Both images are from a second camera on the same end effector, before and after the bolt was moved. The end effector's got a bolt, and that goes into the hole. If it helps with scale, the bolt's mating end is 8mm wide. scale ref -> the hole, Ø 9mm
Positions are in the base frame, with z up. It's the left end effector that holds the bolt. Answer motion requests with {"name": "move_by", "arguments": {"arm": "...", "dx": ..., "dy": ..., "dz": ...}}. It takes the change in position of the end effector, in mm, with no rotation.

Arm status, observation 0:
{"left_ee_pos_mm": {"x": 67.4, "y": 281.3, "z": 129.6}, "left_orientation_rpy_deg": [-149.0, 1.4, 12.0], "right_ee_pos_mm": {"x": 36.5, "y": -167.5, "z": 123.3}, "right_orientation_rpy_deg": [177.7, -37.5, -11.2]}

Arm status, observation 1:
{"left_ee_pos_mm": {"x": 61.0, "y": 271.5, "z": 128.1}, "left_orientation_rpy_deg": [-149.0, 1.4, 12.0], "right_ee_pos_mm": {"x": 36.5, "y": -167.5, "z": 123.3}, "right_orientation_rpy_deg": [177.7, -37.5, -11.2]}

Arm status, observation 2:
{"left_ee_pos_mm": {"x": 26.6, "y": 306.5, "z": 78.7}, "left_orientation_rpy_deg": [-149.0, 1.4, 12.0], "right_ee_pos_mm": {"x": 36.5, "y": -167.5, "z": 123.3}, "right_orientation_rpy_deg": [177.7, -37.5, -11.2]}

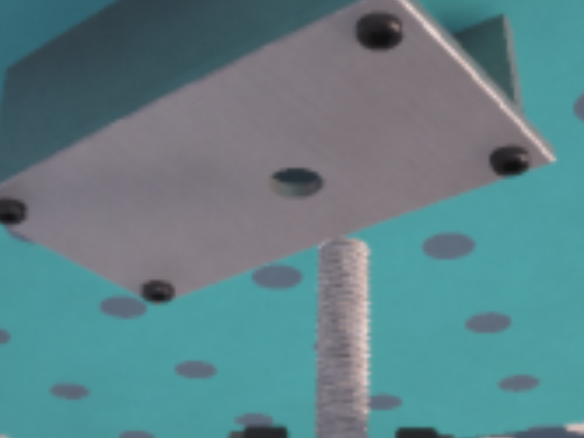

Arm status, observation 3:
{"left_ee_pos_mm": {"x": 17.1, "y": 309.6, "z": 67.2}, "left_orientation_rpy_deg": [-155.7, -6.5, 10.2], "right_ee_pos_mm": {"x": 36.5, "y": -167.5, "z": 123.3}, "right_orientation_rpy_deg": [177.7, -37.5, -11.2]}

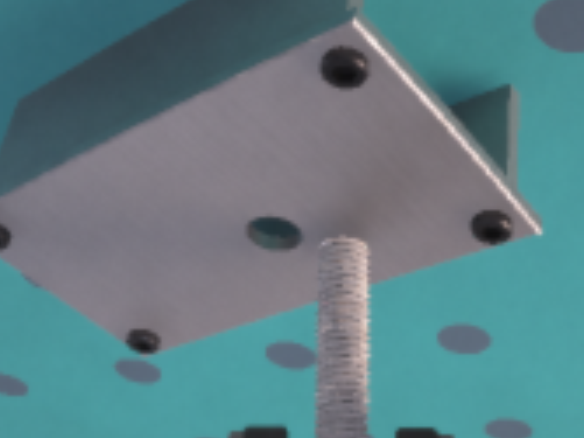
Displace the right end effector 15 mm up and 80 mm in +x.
{"name": "move_by", "arguments": {"arm": "right", "dx": 80.0, "dy": 0.0, "dz": 15.0}}
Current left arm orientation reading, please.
[-155.7, -6.5, 10.2]
